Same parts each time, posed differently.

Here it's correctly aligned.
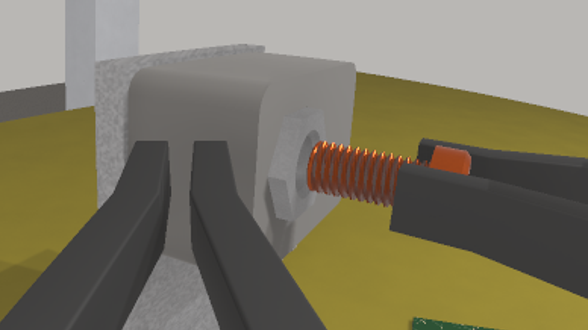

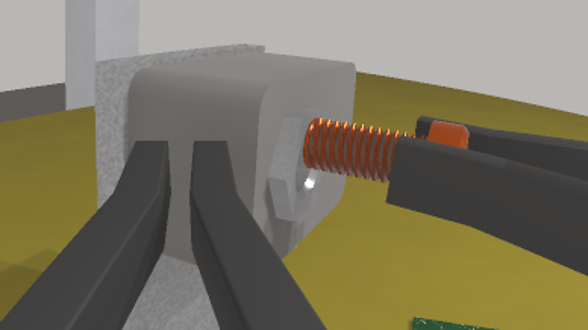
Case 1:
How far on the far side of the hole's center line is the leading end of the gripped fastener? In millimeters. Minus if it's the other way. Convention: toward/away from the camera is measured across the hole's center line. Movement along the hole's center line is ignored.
-2
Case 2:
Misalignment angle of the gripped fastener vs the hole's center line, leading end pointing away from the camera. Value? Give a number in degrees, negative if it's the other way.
-1
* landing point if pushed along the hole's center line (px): [311, 142]

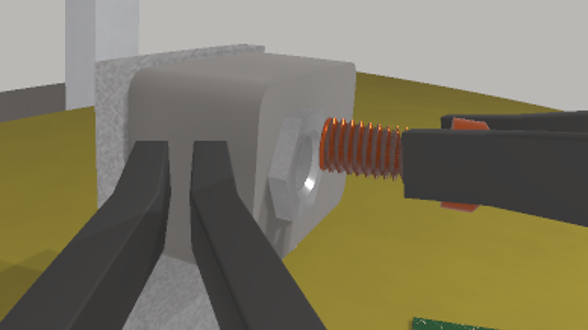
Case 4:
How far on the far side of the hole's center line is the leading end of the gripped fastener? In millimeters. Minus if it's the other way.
-9
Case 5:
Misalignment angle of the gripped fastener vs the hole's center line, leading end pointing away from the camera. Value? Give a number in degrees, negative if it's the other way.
-6
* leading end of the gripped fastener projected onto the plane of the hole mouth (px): [303, 140]

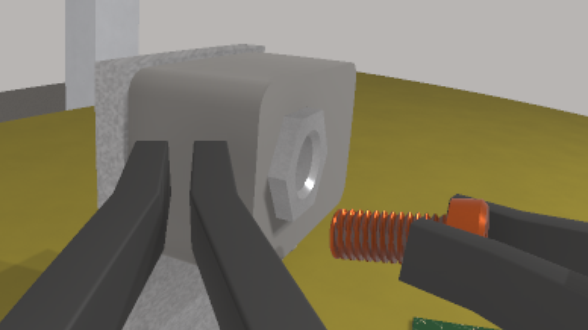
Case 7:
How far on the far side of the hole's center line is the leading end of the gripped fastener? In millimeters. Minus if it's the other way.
7
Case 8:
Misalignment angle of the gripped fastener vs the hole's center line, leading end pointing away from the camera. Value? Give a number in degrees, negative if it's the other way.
5
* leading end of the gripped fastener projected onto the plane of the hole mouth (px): [302, 225]

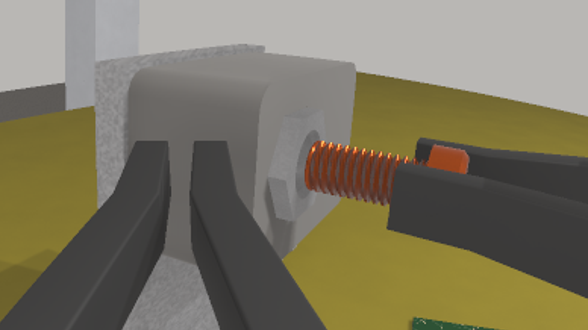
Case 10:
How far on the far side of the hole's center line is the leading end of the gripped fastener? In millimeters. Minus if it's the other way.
0
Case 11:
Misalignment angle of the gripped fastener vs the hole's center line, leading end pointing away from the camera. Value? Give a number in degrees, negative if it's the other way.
0
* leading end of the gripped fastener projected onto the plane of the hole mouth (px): [309, 164]

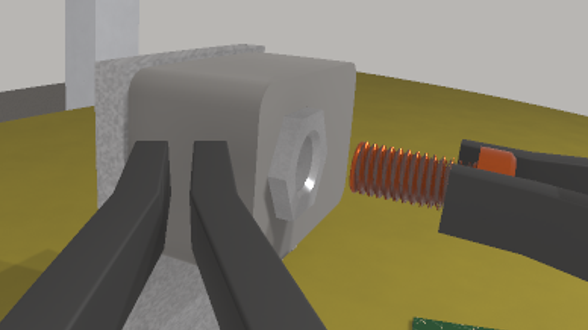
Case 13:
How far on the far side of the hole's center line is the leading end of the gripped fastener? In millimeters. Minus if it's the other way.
0
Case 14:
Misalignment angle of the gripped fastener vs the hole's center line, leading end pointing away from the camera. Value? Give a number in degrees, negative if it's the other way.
0
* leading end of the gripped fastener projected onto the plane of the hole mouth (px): [310, 157]

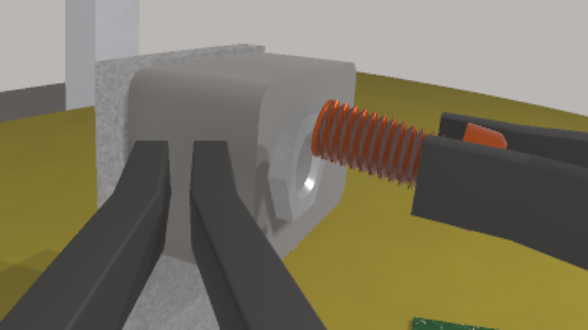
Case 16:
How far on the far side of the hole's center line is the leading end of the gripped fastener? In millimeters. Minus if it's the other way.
-23
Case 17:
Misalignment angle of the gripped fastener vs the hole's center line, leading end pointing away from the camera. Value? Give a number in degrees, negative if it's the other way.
-3
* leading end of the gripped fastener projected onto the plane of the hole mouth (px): [288, 121]

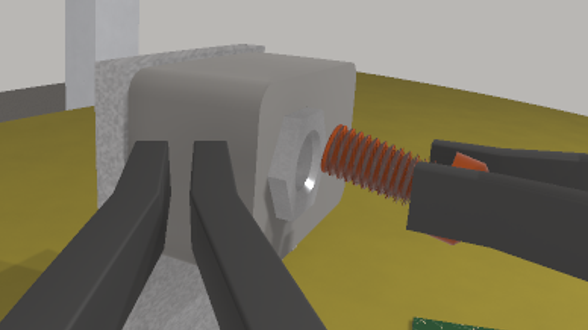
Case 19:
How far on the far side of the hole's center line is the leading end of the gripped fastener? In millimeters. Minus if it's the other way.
-2
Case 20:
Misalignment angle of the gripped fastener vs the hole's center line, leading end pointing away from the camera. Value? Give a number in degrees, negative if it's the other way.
-4
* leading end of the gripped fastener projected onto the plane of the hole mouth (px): [310, 144]
